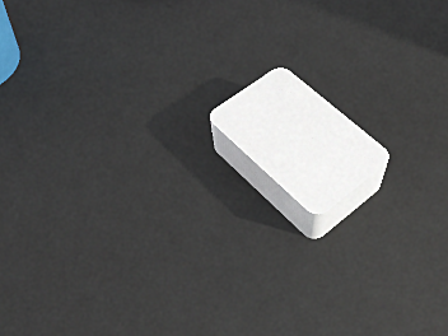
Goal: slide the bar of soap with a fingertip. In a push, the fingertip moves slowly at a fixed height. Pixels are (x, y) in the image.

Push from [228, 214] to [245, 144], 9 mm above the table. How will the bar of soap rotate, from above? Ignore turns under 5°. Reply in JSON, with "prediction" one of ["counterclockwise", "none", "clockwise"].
{"prediction": "clockwise"}
